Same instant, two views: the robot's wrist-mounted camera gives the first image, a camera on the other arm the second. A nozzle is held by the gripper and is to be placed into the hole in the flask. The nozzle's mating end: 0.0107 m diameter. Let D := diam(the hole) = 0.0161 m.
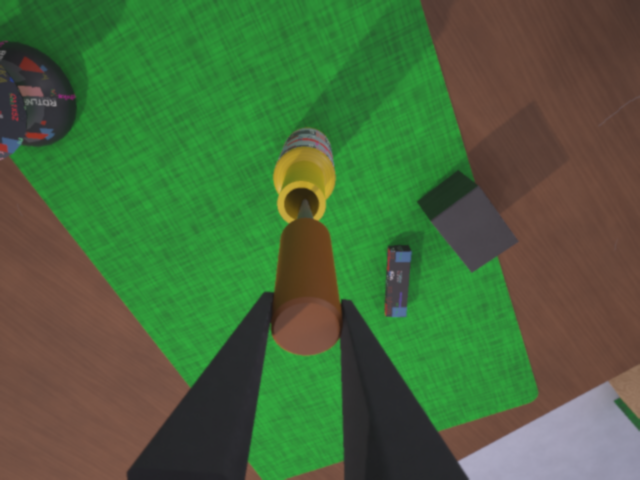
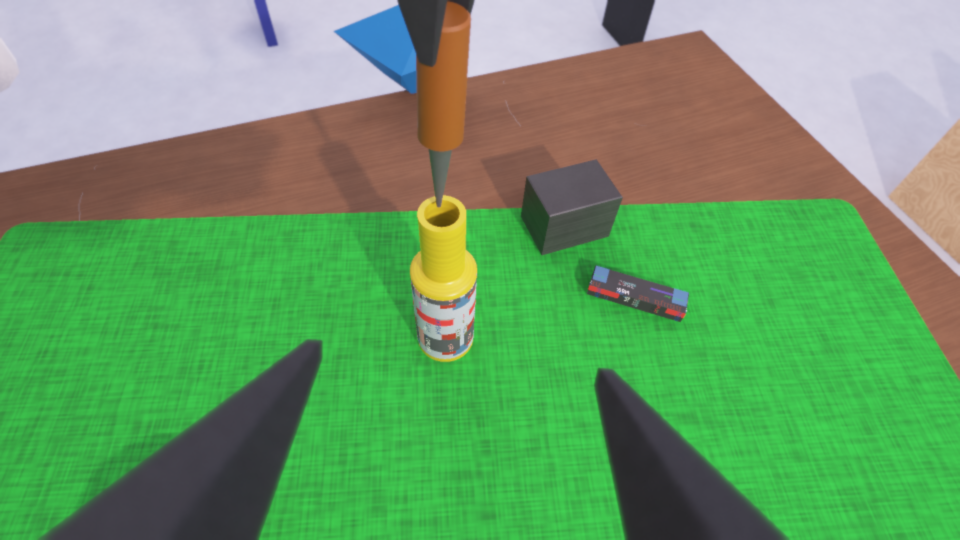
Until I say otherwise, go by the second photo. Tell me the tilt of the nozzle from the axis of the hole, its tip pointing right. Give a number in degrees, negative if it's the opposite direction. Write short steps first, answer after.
Tip at x=438, y=205
50 mm back along its center line: x=441, y=113
If it were straight, that would be at x=435, y=115
The difference has a component of 5.6 px right
At about 2.68 px/mm, that's 5.6 / 2.68 = 2.1 mm
Its rear end leans asin(2.1 / 50) = 2° that way, so its tip points left
So: -2
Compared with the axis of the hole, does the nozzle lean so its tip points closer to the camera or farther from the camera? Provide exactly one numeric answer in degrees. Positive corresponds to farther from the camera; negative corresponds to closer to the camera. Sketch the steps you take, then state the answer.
If it were straight, the nozzle would be seen about 42° from end-on
It's seen about 43° from end-on
Its rear end leans 43 - 42 = 1° farther from the camera, so its tip points closer to the camera
So: -1
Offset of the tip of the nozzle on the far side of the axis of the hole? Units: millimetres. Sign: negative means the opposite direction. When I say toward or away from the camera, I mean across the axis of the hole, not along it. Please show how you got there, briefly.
The second photo: tip at x=438, y=205, hole at x=441, y=213
The first photo: tip at x=305, y=201, hole at x=301, y=204
Let g be the gap along the axis, d the offset away from the second photo's camera, and s the offset to the right in the second photo
s ≈ -1.3 mm
In the second photo it looks 3.5 mm out along the axis: 0.66 g + 0.75 d = 3.5
In the first photo it looks -1.3 mm out along the axis: 0.33 g - 0.49 d + 0.81 s = -1.3
Solving: g = 2.7 mm, d = 2.3 mm
So: 2.3
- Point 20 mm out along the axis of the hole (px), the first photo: x=299, y=220
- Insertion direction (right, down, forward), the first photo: [-0.01, -0.41, 0.91]
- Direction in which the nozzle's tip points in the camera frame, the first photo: [-0.04, -0.44, 0.90]
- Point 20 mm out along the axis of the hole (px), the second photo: x=440, y=181
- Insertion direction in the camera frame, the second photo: [-0.03, 0.57, 0.82]
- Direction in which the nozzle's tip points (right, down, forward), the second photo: [-0.08, 0.59, 0.80]
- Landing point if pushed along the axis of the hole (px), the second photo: x=438, y=209
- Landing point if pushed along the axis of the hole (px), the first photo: x=305, y=200
